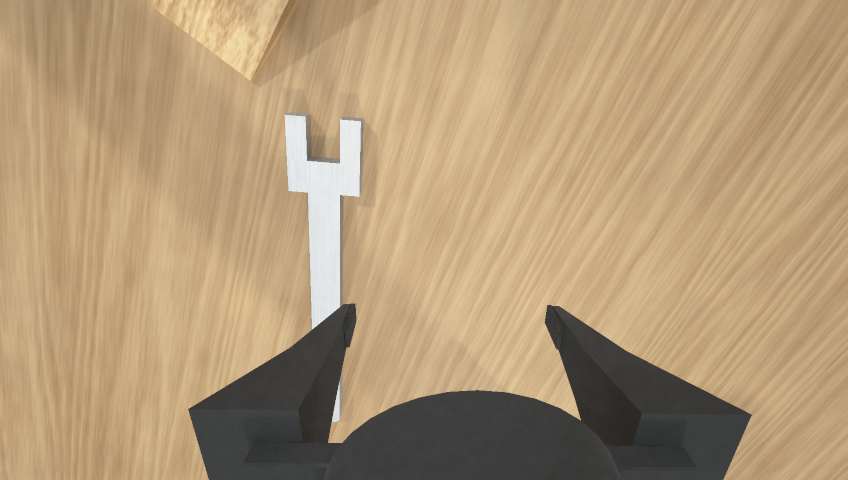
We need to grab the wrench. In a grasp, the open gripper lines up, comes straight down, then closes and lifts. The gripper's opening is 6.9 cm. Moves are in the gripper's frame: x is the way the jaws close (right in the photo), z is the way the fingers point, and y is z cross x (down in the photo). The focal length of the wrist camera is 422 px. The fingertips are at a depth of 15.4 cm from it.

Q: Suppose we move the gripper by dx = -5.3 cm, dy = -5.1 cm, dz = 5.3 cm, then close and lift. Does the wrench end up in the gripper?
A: Yes.
